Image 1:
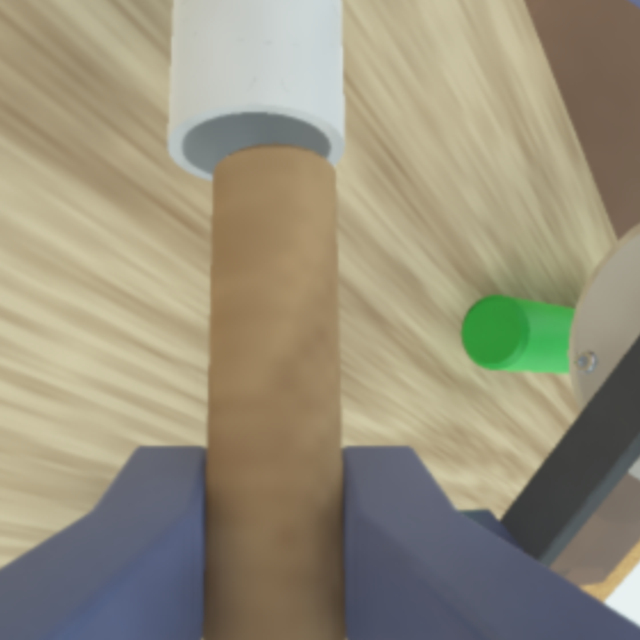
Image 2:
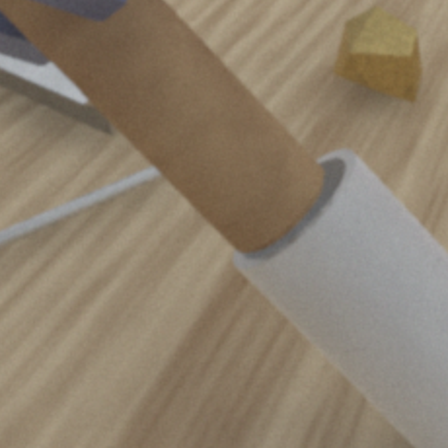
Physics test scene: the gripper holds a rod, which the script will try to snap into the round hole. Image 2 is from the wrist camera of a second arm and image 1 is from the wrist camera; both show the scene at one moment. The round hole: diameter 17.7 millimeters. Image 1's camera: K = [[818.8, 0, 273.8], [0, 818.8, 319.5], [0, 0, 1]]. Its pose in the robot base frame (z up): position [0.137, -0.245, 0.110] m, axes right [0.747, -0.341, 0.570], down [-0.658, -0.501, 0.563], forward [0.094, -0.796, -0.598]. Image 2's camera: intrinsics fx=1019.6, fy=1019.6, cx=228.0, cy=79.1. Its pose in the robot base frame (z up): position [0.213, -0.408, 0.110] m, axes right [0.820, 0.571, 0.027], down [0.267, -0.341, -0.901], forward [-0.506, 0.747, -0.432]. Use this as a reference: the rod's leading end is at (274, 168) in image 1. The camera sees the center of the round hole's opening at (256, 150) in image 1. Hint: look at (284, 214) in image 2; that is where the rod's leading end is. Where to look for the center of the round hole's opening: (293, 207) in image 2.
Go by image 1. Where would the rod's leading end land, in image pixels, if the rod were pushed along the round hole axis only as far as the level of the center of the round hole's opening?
(274, 159)
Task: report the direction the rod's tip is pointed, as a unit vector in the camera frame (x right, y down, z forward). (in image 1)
[0.00, -0.96, 0.27]
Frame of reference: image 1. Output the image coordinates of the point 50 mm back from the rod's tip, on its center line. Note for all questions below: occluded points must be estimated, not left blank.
(274, 604)
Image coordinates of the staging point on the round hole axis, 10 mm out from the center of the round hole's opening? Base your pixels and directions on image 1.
(255, 228)
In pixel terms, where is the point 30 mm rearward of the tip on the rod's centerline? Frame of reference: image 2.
(116, 39)
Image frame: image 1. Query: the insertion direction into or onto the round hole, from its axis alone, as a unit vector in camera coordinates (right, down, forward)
[0.00, -0.96, 0.27]
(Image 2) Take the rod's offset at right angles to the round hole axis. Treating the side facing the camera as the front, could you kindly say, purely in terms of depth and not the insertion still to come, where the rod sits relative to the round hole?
In front of it
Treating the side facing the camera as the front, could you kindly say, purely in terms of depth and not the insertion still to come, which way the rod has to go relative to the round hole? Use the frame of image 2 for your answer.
Toward the back
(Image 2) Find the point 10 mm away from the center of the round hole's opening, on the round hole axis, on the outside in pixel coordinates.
(240, 152)
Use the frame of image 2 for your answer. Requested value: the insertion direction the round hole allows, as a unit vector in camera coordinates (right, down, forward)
[0.68, 0.72, 0.17]
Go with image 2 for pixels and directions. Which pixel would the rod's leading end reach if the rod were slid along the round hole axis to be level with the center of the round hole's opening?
(290, 220)
